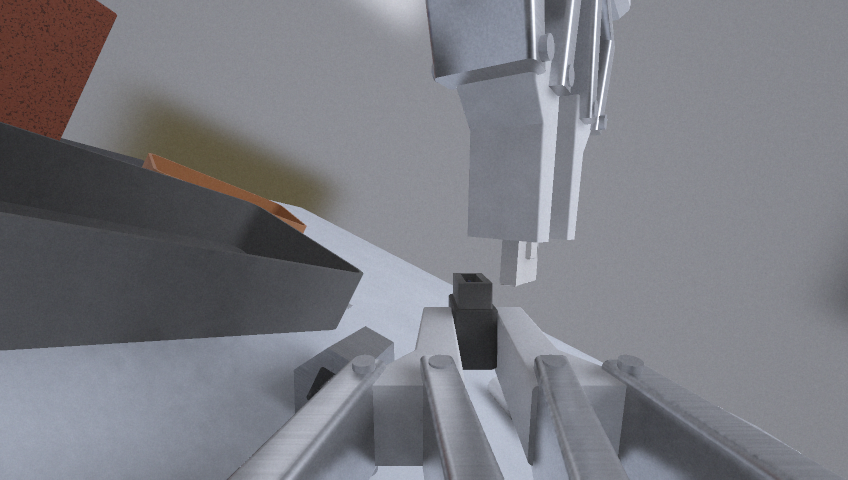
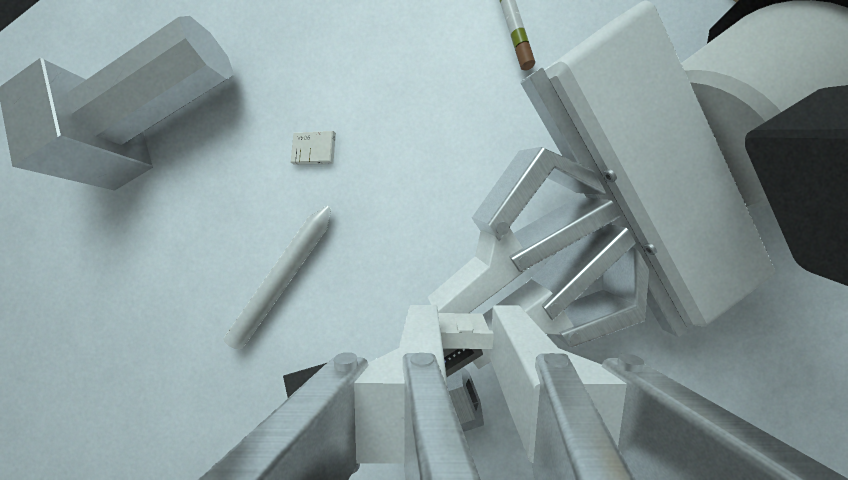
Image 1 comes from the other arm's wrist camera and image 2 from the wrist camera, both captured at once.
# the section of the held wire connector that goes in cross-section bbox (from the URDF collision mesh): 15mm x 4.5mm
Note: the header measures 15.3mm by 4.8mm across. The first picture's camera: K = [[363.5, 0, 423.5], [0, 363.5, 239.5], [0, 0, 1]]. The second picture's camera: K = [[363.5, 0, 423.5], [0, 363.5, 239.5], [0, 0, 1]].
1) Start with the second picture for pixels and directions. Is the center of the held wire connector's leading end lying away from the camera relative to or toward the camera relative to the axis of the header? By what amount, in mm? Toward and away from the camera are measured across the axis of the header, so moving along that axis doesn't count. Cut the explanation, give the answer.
14.7 mm toward
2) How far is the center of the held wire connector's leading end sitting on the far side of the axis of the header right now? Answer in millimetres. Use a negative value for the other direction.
-14.7
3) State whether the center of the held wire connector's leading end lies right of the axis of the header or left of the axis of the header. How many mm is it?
5.5 mm right
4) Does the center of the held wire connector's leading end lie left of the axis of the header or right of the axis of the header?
Right
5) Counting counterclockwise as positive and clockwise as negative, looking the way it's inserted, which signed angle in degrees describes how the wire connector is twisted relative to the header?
-36°
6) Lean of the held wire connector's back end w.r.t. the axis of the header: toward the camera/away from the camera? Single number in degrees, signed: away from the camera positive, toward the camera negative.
-3
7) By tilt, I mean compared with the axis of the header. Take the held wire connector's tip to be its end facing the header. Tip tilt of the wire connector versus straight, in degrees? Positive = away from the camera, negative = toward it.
+3°
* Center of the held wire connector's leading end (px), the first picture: (518, 282)
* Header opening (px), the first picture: (471, 277)
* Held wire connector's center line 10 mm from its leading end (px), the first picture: (521, 246)
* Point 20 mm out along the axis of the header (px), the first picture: (471, 211)
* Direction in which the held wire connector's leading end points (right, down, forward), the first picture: [-0.05, 1.00, 0.07]
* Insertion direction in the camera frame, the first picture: [0.00, 1.00, 0.06]
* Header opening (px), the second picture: (452, 359)
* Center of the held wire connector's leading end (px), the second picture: (459, 319)
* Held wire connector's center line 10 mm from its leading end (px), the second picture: (463, 332)
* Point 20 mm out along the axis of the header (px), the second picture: (460, 398)
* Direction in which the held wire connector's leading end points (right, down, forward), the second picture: [-0.02, -0.20, 0.98]
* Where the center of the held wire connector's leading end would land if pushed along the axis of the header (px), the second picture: (459, 318)
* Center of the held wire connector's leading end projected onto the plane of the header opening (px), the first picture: (518, 284)
